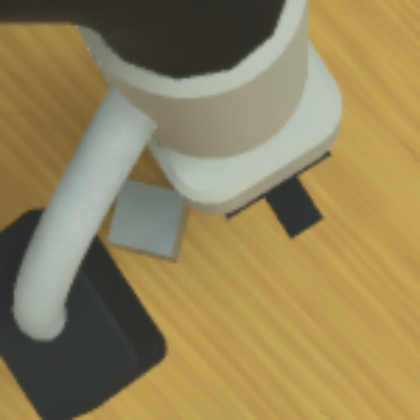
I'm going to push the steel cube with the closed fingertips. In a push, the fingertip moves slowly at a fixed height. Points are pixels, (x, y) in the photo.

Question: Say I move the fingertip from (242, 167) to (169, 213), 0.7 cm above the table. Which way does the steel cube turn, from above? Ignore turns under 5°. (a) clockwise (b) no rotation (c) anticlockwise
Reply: b
